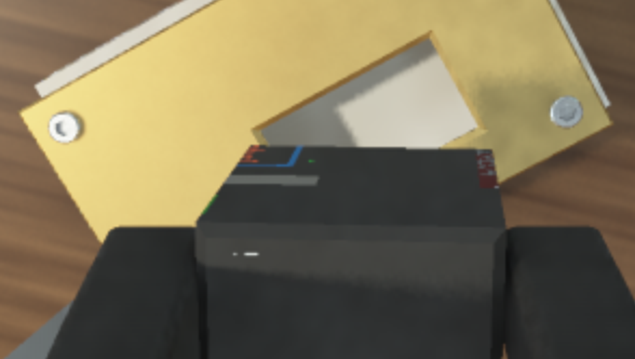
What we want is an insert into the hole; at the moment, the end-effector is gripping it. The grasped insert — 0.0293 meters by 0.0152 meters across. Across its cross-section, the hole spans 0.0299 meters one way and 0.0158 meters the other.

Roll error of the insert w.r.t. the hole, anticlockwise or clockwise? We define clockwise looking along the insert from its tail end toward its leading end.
Clockwise
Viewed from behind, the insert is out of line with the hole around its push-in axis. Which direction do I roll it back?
Counterclockwise
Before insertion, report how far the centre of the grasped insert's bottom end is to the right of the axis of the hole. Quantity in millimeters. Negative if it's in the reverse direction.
+1.3
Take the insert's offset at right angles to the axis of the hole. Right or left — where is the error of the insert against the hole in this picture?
Right
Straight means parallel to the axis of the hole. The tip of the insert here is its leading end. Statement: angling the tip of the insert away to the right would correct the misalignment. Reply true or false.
false
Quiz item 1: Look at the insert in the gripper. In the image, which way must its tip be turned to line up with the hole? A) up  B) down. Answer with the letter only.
A
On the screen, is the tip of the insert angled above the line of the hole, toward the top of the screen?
No
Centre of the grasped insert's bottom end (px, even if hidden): [370, 205]
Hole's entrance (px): [368, 130]
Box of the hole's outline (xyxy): [258, 38, 478, 218]
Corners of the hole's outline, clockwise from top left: [258, 132], [429, 38], [478, 128], [309, 218]
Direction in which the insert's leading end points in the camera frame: [0.07, -0.23, 0.97]
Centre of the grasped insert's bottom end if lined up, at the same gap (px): [360, 204]
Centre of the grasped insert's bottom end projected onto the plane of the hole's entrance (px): [376, 131]
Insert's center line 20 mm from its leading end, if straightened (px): [366, 255]
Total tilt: 3 degrees
